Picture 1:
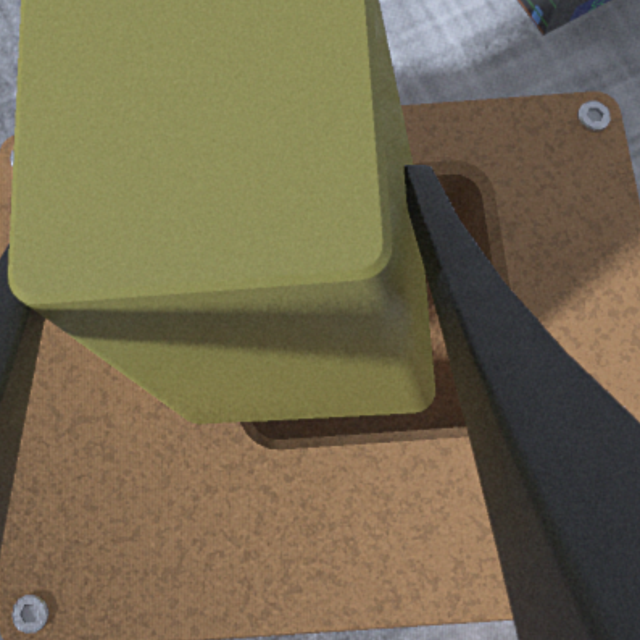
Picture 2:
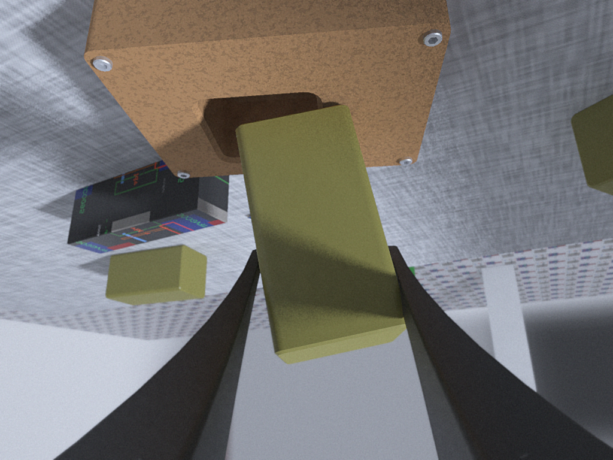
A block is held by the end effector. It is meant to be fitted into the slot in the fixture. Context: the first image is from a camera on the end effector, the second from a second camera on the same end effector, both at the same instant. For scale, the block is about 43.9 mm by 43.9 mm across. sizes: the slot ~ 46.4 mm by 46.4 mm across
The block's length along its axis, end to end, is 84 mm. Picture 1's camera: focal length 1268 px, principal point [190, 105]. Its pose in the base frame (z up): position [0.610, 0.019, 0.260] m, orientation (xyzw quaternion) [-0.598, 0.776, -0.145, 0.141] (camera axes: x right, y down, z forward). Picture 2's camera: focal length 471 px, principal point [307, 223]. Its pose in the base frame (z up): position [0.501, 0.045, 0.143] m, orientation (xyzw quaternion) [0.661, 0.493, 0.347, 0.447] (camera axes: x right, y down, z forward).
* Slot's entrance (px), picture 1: [370, 299]
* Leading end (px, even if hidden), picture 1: [300, 292]
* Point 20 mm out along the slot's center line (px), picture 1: [380, 268]
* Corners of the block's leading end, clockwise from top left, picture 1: [182, 190], [410, 169], [431, 407], [185, 420]
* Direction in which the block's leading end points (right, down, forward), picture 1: [0.23, 0.39, 0.89]
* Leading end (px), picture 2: [295, 143]
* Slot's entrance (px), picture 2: [264, 132]
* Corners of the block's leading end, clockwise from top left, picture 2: [236, 125], [346, 103], [343, 157], [253, 175]
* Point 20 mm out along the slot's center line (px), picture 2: [264, 174]
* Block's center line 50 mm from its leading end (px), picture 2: [320, 255]
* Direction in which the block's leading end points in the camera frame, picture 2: [-0.20, -0.91, 0.35]
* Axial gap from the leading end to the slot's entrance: 6 mm
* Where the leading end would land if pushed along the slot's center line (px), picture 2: [295, 130]
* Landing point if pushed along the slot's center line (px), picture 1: [298, 300]
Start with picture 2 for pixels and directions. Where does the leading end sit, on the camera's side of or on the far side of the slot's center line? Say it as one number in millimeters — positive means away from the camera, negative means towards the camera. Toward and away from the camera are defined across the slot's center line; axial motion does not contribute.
-1
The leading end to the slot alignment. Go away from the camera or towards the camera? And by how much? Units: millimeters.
Away, 1 mm
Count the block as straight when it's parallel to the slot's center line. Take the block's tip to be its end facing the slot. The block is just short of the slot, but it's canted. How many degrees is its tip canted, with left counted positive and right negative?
+11°
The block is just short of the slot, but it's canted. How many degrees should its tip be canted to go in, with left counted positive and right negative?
-11°
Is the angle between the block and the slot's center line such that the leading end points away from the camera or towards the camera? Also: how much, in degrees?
Away, 1°
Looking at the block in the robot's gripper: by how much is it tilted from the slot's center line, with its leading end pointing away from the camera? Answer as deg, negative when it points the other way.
1
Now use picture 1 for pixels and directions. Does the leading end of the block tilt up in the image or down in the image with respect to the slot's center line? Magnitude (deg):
0°
